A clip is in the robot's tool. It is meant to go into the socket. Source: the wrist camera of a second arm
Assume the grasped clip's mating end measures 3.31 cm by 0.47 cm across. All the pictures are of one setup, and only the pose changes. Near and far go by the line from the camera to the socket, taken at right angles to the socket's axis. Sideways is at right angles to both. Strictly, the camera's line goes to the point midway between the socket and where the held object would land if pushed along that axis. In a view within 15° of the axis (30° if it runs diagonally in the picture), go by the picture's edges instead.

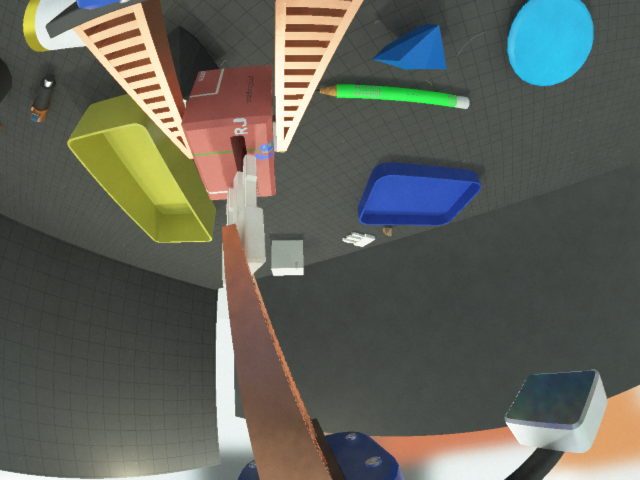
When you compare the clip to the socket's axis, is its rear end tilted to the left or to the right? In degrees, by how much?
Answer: 2° right
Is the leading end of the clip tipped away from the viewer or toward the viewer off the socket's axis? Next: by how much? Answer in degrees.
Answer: 2° toward
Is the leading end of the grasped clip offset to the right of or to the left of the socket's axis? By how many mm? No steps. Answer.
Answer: 1 mm left
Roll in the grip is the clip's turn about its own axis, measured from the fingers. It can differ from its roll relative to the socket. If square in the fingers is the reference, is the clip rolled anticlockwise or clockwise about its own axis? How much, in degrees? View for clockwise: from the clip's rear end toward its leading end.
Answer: 26° clockwise
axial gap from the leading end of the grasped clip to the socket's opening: 2 mm

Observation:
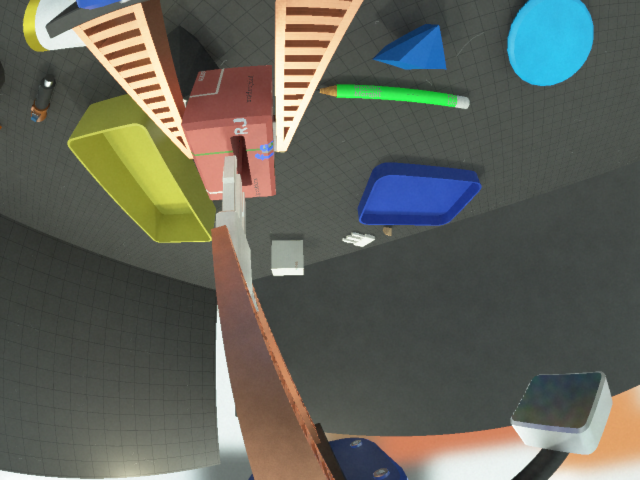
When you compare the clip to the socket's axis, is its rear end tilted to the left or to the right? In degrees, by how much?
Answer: 2° right
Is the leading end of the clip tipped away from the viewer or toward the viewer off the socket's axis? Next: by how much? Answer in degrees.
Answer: 1° toward
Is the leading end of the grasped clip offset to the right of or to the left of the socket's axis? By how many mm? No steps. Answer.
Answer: 2 mm left
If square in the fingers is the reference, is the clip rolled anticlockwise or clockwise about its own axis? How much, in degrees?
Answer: 0°
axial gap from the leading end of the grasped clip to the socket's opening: 7 mm

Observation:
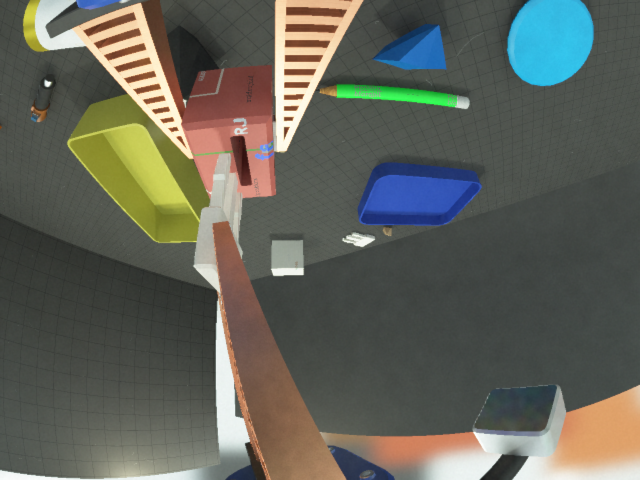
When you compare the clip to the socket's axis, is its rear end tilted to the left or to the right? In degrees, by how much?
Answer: 3° left
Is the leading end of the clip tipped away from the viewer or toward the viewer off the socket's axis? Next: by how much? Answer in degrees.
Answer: 0°
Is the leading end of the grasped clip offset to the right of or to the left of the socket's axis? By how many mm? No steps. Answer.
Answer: 4 mm left
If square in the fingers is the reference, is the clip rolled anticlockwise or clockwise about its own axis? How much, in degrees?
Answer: 16° anticlockwise
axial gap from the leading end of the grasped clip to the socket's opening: 7 mm

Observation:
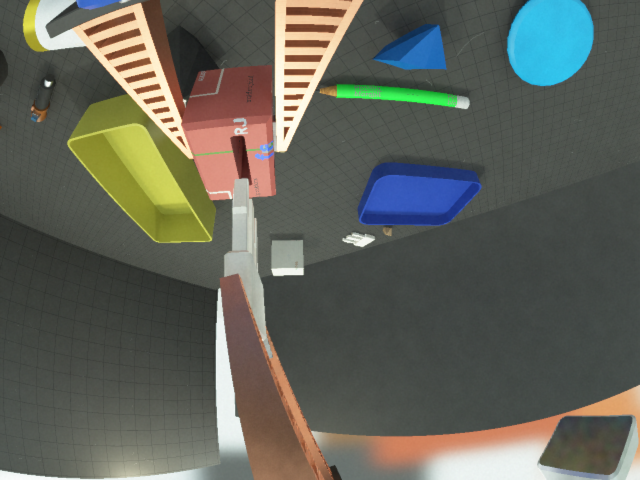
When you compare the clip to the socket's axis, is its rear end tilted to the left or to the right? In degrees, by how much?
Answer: 0°
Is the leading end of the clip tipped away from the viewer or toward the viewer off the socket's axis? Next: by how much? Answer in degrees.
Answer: 0°
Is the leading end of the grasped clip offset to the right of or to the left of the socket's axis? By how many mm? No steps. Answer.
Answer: 3 mm right
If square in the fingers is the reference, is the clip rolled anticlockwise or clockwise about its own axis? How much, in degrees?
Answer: 0°
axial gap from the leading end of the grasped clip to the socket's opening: 26 mm

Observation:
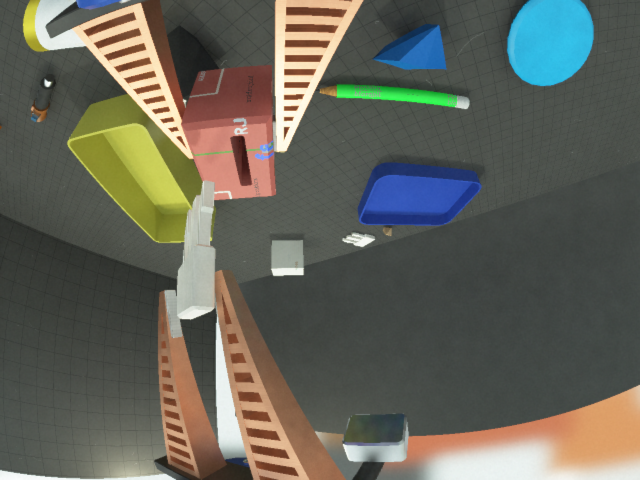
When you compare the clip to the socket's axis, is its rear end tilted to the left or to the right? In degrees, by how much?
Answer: 1° left
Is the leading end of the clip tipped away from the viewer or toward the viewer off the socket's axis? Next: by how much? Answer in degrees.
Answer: 4° toward
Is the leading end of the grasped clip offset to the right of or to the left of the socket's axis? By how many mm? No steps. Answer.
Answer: 17 mm left
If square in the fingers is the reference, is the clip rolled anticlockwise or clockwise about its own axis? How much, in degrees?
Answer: 23° anticlockwise
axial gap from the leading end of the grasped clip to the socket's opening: 17 mm

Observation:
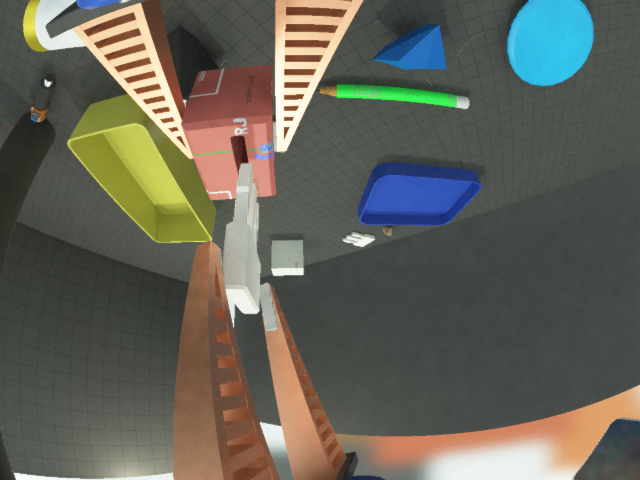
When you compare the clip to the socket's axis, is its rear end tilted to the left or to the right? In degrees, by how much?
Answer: 4° left
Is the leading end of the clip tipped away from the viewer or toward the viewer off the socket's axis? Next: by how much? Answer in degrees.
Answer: 0°
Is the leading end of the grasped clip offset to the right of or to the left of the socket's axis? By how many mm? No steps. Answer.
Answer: 4 mm right
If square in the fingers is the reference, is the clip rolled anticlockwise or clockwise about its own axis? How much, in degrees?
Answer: 19° clockwise
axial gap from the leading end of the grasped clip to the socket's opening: 15 mm

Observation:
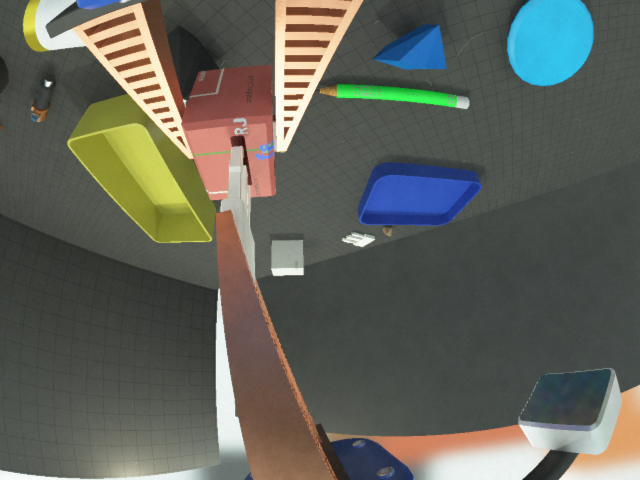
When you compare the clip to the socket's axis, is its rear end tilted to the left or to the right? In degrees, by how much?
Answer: 0°
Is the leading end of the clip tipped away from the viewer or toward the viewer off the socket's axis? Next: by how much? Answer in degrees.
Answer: 0°
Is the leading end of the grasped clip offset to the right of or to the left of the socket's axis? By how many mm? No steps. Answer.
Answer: 0 mm
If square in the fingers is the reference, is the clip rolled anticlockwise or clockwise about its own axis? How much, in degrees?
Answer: 0°
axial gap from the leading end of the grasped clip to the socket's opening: 4 mm

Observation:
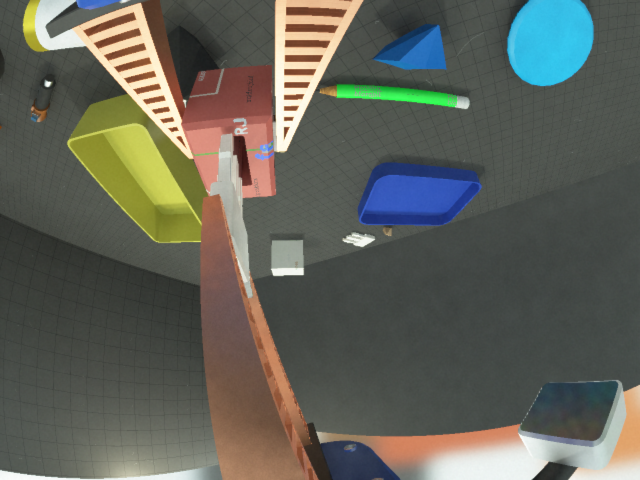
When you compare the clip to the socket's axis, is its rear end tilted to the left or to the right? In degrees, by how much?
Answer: 2° right
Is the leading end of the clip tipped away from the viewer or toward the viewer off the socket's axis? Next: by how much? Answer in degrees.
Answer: 3° away
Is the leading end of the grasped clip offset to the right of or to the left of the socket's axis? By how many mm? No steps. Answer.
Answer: 4 mm left
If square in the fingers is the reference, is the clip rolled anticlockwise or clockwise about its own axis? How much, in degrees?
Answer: 0°
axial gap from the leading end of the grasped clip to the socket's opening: 3 mm
